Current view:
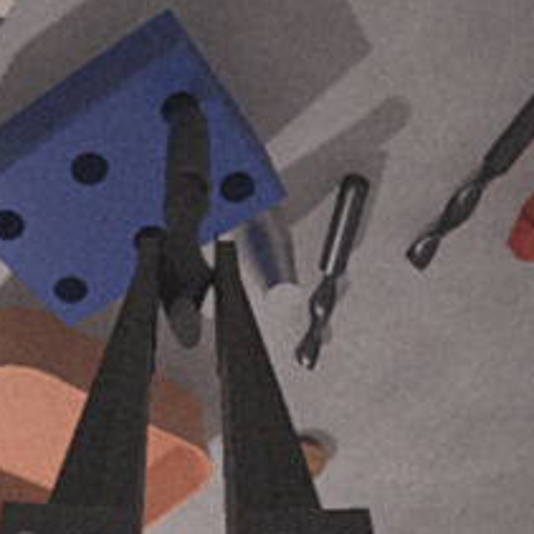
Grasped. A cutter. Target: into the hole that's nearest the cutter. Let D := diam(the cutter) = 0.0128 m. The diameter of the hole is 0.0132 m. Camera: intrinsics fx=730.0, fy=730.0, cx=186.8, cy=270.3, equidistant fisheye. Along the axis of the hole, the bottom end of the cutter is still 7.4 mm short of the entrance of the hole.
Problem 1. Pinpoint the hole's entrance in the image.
(180, 109)

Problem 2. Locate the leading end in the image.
(188, 122)

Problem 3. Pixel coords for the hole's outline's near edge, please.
(175, 92)

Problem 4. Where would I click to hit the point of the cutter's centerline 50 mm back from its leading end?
(187, 192)

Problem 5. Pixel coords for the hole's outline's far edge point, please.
(185, 126)

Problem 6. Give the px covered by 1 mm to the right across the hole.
3.0

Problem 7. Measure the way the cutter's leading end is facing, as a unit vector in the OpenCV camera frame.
[0.01, -0.54, 0.84]

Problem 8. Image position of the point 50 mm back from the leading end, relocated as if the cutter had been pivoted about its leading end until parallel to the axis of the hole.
(212, 203)

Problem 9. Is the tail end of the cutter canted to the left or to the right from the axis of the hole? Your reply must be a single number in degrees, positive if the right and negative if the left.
-6.0

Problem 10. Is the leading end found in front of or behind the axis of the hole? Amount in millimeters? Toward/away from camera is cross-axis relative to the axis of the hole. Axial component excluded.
behind, 1.9 mm

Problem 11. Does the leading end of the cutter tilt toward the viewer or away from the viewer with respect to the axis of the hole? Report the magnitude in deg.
away, 5.9°

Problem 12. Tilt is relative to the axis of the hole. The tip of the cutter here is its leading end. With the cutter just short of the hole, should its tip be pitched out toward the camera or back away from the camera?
Out toward the camera

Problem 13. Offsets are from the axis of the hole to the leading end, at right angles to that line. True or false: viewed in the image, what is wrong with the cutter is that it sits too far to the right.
True

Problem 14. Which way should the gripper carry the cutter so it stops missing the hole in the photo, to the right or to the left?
It should carry it to the left.
